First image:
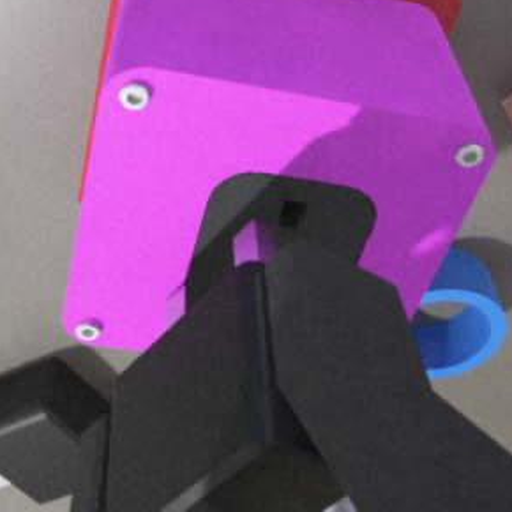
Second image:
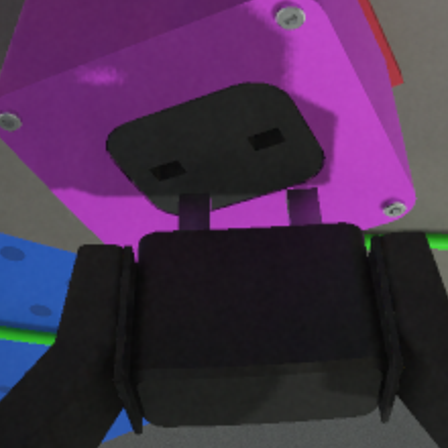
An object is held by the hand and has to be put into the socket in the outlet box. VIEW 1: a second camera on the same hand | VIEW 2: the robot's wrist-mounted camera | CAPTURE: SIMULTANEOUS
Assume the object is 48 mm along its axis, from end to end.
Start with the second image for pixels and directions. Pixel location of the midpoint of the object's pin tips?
(248, 196)
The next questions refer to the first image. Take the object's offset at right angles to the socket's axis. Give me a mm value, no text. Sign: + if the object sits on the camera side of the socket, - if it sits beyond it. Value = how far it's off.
1
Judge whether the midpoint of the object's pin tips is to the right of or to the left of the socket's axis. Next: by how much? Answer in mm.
left, 11 mm
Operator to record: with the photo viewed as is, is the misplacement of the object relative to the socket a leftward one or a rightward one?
Leftward
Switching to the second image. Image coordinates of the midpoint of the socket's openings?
(216, 155)
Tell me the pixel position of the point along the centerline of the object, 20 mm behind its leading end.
(252, 272)
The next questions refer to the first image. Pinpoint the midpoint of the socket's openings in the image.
(276, 256)
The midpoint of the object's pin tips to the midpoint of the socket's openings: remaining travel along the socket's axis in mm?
3 mm
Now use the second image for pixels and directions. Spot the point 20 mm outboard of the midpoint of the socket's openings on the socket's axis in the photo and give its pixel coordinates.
(215, 237)
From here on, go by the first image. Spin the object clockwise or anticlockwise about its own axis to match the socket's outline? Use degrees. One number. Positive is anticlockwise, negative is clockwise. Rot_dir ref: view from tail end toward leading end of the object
23.4
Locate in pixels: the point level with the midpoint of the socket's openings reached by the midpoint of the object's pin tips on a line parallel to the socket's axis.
(216, 253)
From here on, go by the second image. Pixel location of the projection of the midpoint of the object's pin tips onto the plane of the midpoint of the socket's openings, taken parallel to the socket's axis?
(248, 186)
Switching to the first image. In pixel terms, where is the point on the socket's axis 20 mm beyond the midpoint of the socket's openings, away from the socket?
(283, 341)
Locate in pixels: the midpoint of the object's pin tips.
(216, 264)
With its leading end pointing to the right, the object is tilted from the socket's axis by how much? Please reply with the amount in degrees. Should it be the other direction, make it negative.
-2.4
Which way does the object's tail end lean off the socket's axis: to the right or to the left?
right
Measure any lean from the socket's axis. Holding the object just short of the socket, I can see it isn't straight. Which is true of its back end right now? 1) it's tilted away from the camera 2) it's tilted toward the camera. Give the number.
1
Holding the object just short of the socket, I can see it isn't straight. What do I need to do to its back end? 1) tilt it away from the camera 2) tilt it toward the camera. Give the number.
2
